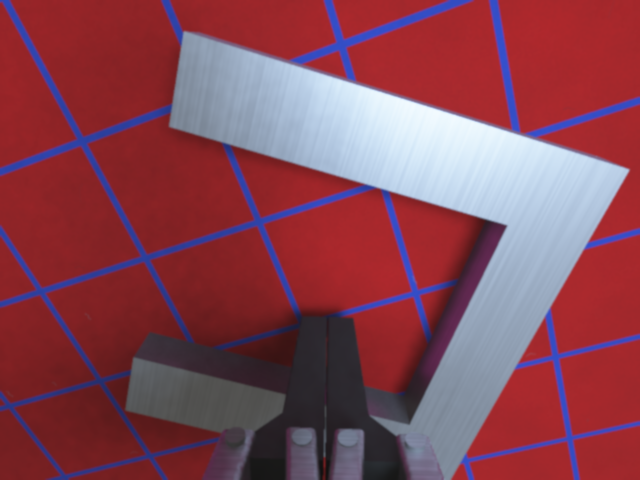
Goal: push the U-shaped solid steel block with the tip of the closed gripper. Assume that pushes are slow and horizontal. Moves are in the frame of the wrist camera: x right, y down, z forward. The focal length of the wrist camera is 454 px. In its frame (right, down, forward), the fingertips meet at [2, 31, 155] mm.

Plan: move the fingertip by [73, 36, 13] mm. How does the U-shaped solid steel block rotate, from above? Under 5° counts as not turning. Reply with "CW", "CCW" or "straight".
CCW

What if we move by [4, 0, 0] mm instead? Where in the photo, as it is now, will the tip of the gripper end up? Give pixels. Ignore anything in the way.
[339, 329]

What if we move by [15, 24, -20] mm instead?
[379, 423]
